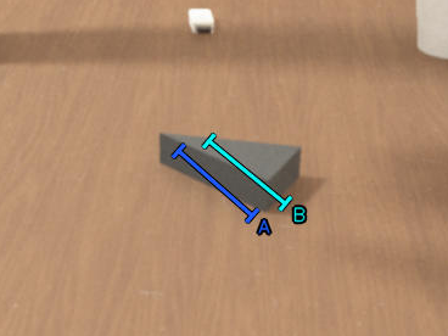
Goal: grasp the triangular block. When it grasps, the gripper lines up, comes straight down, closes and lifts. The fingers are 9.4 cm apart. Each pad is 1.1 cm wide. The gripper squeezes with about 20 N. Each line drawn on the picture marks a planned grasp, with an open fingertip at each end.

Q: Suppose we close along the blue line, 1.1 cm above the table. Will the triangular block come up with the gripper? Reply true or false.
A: false
